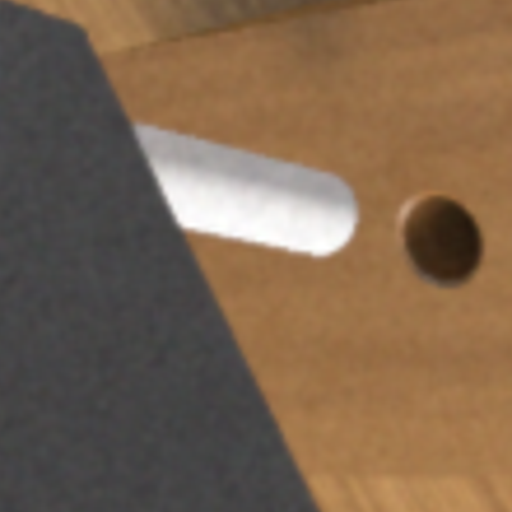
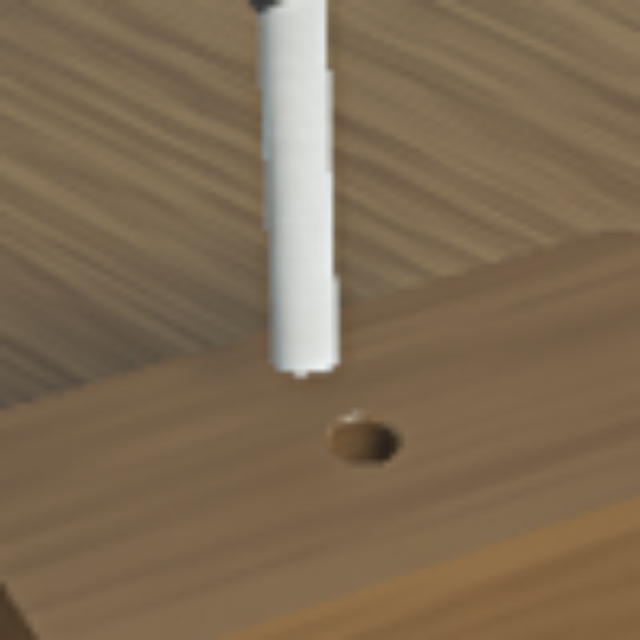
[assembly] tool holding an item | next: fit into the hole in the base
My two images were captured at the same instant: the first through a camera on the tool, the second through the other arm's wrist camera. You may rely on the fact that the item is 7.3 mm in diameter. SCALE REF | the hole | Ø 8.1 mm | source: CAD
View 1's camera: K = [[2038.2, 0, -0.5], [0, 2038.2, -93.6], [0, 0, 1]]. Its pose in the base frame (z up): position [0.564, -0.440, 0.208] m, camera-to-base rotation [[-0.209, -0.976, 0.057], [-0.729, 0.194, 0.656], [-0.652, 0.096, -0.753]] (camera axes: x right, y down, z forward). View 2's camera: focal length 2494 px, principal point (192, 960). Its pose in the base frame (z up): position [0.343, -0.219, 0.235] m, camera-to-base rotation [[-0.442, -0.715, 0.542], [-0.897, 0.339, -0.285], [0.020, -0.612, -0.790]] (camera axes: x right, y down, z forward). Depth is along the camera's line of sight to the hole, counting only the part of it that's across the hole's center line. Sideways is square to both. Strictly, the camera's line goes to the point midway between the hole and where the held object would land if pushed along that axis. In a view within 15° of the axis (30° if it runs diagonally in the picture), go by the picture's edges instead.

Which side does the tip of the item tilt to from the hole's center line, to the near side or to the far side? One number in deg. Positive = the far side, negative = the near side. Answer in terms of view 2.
-18
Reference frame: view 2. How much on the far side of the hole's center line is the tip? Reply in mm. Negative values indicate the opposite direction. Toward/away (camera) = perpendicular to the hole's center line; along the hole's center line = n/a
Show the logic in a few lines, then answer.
View 2: tip at (305, 361), hole at (363, 439)
View 1: tip at (320, 213), hole at (439, 240)
Let g be the gap along the axis, d the offset away from view 2's camera, and s the offset to the right in view 2
s ≈ -7.5 mm
In view 2 it looks 8.1 mm out along the axis: 0.76 g + 0.65 d + 0.01 s = 8.1
In view 1 it looks 8.5 mm out along the axis: 0.53 g - 0.62 d - 0.58 s = 8.5
Solving: g = 9.5 mm, d = 1.4 mm
Answer: 1.4
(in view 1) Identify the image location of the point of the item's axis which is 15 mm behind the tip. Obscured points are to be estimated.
(229, 191)
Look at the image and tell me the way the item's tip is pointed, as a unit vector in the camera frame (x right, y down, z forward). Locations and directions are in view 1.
[0.63, 0.23, 0.74]
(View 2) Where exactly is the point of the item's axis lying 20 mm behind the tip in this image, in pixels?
(298, 186)
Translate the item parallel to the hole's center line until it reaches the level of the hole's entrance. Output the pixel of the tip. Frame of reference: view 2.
(300, 426)
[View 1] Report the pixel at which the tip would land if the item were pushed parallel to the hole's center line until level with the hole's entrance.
(374, 192)
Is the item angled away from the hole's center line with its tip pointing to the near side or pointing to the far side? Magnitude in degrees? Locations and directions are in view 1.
8° to the far side
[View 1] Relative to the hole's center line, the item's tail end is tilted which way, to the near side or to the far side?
near side
